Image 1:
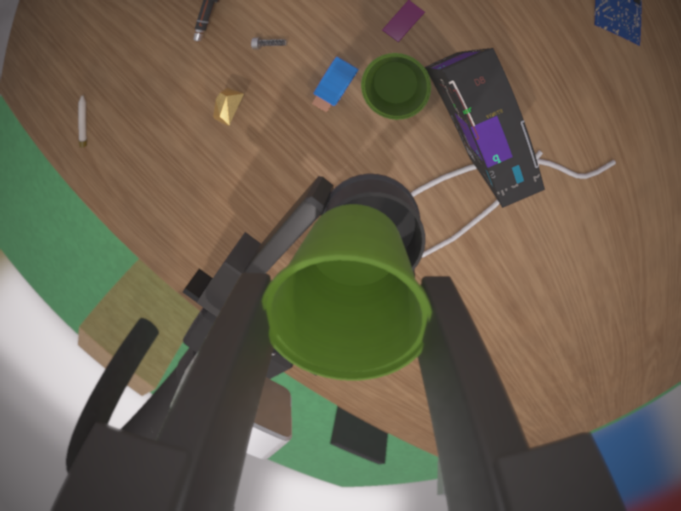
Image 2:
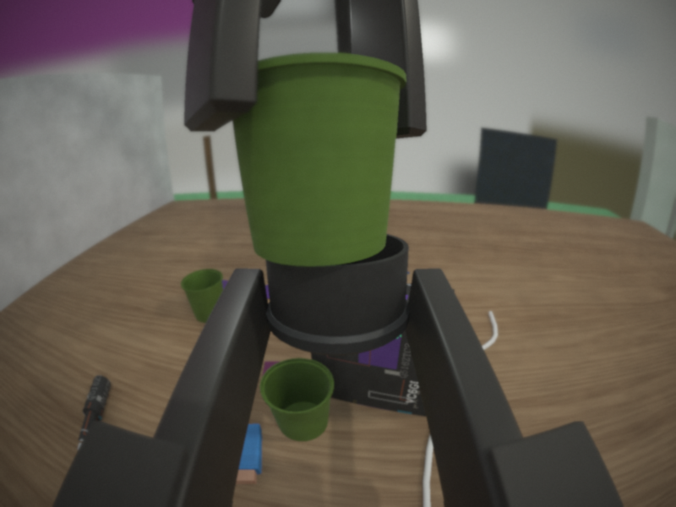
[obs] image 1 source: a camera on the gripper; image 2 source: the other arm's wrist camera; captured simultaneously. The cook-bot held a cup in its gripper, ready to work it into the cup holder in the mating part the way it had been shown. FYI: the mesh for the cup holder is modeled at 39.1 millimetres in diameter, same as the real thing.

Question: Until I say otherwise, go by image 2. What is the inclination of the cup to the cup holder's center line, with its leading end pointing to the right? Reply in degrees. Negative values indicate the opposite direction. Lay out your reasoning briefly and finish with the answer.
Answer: Leading end at (319, 241)
30 mm back along its center line: (315, 130)
If it were straight, that would be at (316, 130)
The difference has a component of 0.8 px to the left
At about 3.85 px/mm, that's 0.8 / 3.85 = 0.2 mm
Its tail end leans asin(0.2 / 30) = 0° that way
Answer: 0

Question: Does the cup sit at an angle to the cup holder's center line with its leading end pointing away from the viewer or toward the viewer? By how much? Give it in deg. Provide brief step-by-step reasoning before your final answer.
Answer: If it were straight, the cup would be seen about 76° from end-on
It's seen about 73° from end-on
Its tail end leans 76 - 73 = 3° toward the viewer, so its leading end points away from the viewer
Answer: 3 deg away

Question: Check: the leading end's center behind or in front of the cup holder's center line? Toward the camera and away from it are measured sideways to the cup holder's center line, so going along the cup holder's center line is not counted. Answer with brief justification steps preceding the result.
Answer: Image 2: leading end at (319, 241), cup holder at (336, 243)
Image 1: leading end at (354, 248), cup holder at (372, 244)
Let g be the gap along the axis, d the offset away from image 2's camera, and s the offset to the right in image 2
s ≈ -4.9 mm
In image 2 it looks 0.7 mm out along the axis: 0.97 g + 0.25 d + 0.01 s = 0.7
In image 1 it looks 1.0 mm out along the axis: 0.45 g - 0.63 d + 0.63 s = 1.0
Solving: g = 2.1 mm, d = -5.0 mm
Answer: In front
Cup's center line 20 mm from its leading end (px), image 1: (351, 278)
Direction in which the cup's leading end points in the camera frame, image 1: [0.09, -0.51, 0.86]
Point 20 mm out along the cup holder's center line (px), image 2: (335, 174)
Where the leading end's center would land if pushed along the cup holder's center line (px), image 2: (319, 248)
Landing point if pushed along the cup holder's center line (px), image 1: (354, 246)
